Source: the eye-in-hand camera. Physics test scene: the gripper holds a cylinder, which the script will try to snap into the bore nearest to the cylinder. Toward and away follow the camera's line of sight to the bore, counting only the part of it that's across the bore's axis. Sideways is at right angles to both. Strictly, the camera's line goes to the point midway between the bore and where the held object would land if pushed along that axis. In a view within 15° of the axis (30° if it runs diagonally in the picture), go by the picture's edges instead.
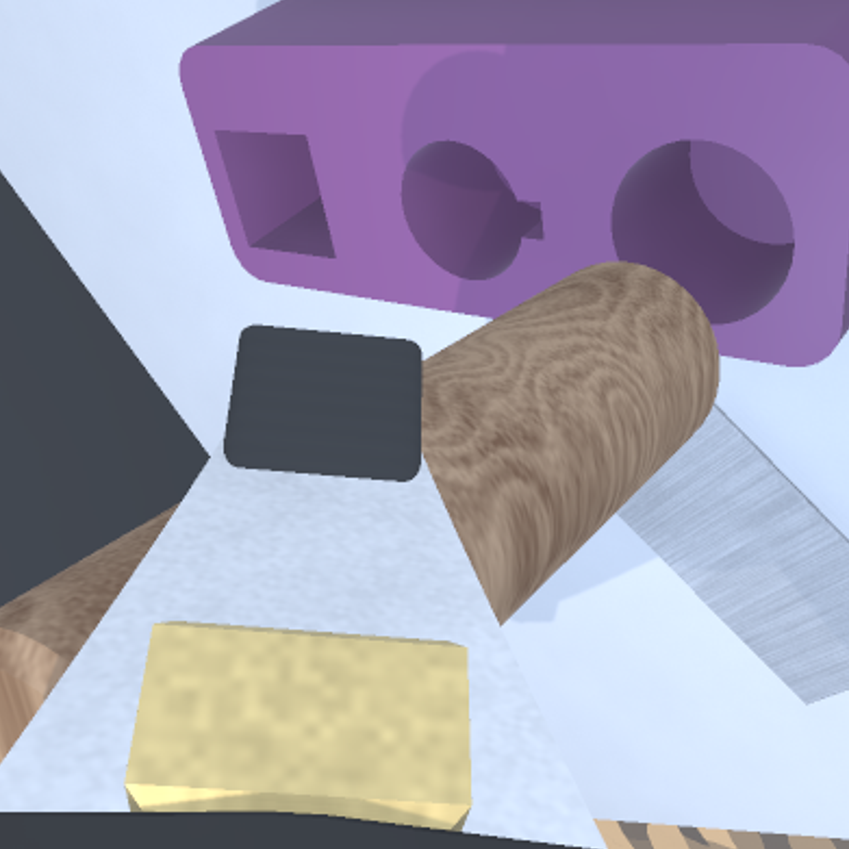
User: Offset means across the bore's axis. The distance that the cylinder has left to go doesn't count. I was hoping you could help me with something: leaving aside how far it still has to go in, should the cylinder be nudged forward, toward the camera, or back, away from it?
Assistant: forward
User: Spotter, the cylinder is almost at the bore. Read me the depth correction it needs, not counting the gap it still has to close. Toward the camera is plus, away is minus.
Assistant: +4.1 mm
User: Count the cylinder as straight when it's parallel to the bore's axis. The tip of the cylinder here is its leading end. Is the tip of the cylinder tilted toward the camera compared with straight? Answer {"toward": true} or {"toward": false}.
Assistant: {"toward": false}
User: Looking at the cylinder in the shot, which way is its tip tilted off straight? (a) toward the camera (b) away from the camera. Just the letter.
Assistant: b
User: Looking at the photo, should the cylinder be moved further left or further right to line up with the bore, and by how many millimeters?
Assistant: Further left, 4.7 mm
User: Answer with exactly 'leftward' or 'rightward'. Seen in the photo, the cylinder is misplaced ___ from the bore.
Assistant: rightward
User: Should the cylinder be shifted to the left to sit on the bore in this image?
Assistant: Yes
